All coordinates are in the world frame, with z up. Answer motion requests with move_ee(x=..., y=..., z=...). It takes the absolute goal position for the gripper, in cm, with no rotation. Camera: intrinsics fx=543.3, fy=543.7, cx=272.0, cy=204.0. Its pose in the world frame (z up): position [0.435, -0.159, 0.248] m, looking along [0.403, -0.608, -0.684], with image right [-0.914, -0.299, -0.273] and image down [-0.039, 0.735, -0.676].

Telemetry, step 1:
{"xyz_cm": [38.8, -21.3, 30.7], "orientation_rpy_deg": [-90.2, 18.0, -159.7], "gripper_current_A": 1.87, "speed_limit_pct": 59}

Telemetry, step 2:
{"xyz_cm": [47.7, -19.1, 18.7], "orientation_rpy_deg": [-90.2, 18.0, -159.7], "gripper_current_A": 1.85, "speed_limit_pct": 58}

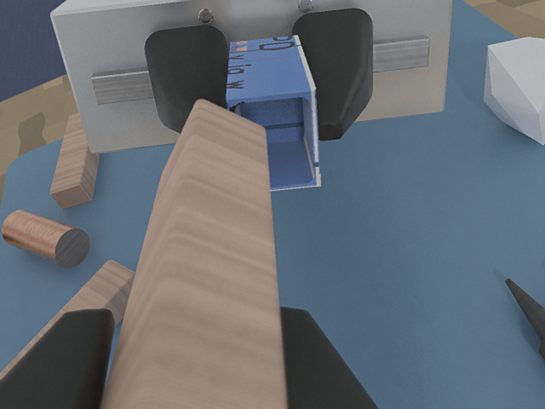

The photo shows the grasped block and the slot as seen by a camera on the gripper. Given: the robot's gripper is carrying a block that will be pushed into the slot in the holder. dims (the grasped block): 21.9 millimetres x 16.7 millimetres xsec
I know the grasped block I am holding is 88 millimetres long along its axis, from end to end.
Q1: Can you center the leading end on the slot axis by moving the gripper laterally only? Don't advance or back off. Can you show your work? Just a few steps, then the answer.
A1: Now at [47.7, -19.1, 18.7]
Move by [-1.3, -0.4, -0.8]
x: 47.7 - 1.3 = 46.4
y: -19.1 - 0.4 = -19.5
z: 18.7 - 0.8 = 17.9
Answer: move_ee(x=46.4, y=-19.5, z=17.9)

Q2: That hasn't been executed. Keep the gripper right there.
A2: move_ee(x=47.7, y=-19.1, z=18.7)

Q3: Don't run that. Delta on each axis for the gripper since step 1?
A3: [8.9, 2.2, -12.0]
